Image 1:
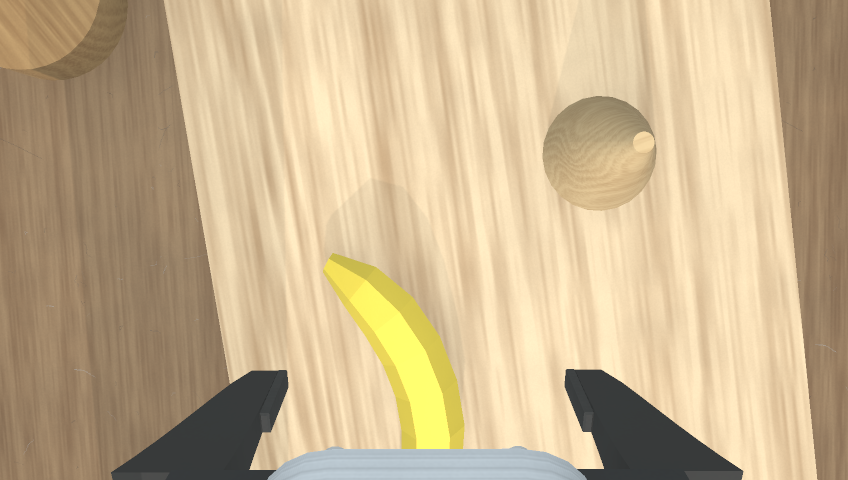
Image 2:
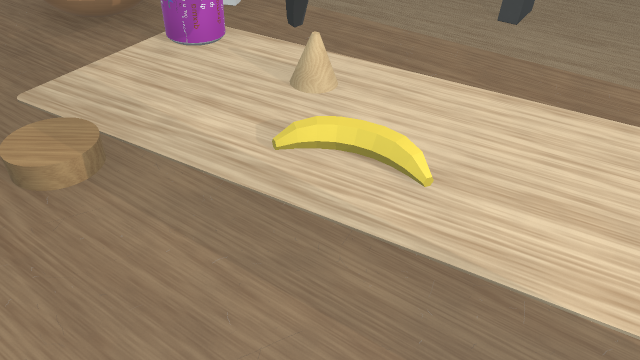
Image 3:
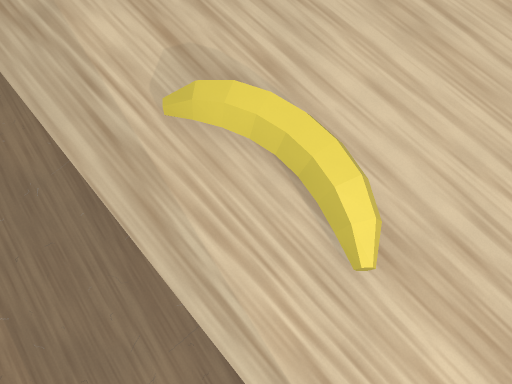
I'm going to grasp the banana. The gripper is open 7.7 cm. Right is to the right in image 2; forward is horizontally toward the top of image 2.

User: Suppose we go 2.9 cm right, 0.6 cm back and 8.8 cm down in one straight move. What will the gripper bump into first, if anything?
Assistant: Nothing
